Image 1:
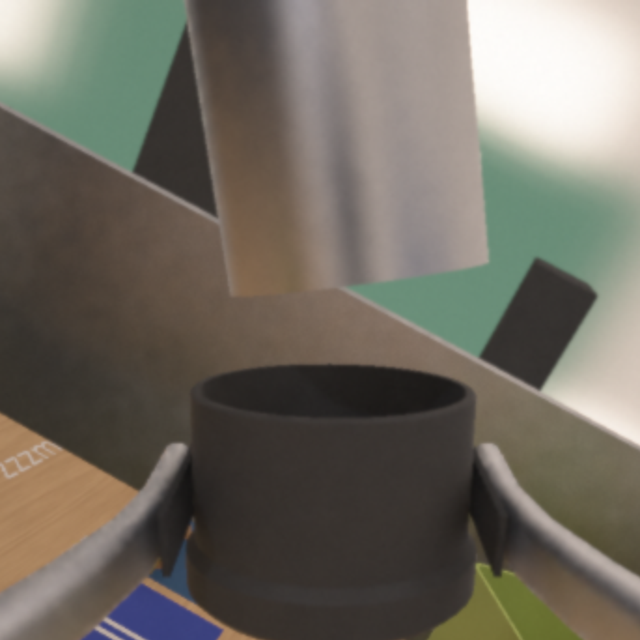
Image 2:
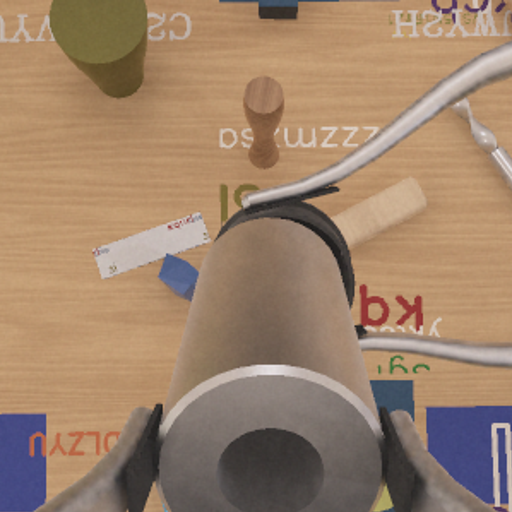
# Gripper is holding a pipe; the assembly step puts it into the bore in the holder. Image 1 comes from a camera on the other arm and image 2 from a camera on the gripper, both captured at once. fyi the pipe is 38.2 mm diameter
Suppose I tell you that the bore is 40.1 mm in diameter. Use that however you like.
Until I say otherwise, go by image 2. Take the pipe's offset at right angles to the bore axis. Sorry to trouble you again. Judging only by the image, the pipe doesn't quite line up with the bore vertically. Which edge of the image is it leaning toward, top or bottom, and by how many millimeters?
Top, 2.9 mm

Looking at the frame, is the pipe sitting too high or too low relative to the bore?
Too high

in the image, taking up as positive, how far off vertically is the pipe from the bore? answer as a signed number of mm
+2.9 mm

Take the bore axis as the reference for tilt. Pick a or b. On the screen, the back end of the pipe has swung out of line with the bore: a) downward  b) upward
a

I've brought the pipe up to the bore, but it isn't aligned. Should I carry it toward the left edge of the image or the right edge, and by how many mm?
The right edge, 3.0 mm

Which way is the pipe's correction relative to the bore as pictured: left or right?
Right
